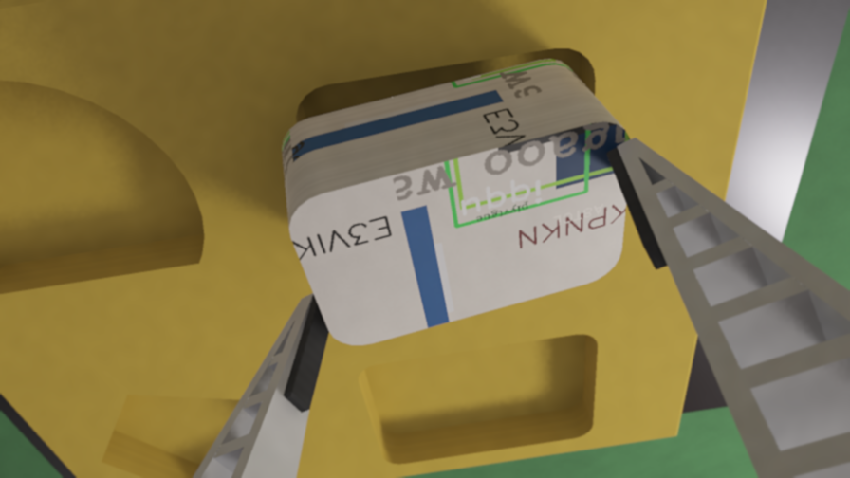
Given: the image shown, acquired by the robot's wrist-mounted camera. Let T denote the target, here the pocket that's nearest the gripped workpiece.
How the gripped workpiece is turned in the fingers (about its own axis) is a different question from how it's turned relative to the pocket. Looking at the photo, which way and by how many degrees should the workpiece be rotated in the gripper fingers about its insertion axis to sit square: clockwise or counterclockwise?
counterclockwise, 24°

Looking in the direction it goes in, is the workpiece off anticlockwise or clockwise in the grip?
clockwise

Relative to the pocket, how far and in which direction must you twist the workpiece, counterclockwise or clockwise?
Twist it 2° clockwise.

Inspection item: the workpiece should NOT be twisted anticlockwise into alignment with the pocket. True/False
True

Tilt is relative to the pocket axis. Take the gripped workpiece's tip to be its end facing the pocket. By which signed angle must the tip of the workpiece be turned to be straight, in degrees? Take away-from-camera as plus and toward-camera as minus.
+4°

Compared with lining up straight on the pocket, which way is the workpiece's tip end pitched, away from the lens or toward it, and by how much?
Toward the lens, 4°

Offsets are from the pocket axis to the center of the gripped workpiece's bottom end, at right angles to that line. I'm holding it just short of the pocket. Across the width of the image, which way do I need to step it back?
To the right.

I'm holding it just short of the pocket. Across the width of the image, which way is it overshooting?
To the left.

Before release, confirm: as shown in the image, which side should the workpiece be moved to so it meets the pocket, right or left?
Right

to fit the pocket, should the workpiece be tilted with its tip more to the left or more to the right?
right

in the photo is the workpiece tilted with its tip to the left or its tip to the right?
left

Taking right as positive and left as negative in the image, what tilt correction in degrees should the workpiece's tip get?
8°
